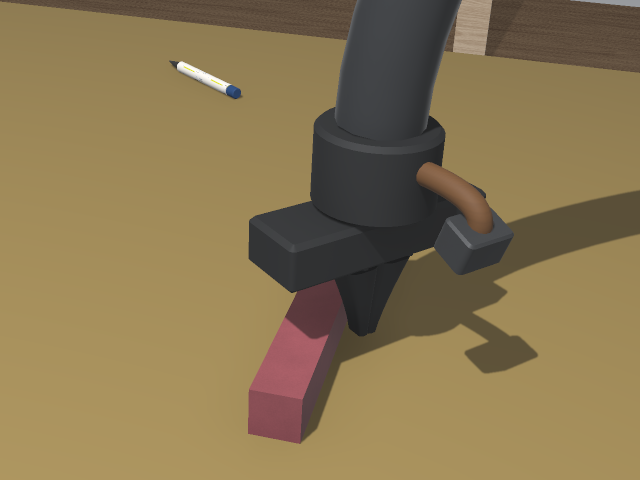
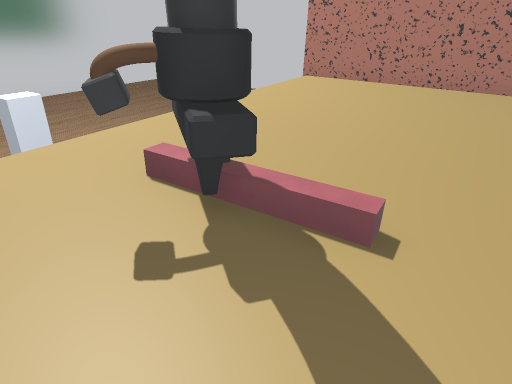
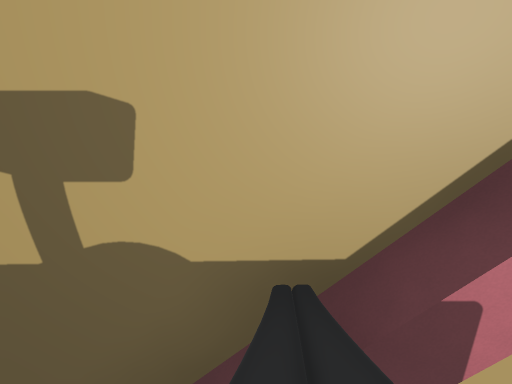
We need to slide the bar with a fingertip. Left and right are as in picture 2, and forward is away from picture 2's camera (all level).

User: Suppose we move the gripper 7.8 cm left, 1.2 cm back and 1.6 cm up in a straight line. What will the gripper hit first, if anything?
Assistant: Nothing
